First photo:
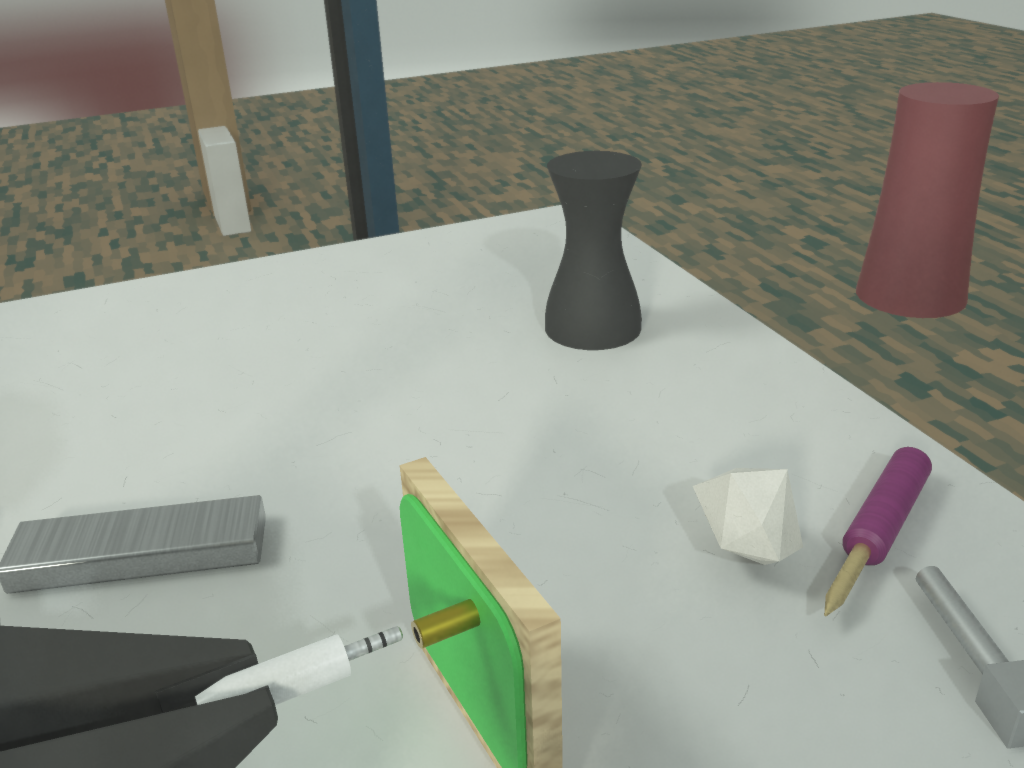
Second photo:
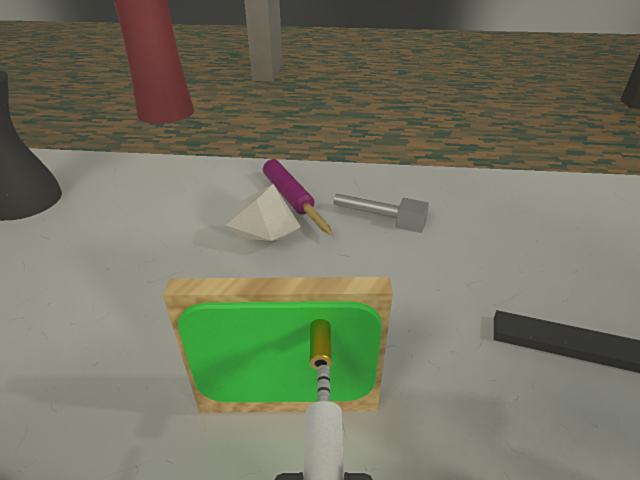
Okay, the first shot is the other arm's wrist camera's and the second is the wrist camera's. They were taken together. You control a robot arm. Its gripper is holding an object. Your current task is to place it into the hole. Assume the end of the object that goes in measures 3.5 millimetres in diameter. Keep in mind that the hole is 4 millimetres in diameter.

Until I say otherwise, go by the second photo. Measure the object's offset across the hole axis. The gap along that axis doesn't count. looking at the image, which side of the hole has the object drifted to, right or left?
right
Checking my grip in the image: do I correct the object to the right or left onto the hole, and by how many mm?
Left, 1 mm
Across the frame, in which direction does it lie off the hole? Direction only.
right
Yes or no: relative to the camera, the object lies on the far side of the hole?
No
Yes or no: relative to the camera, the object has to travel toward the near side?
No
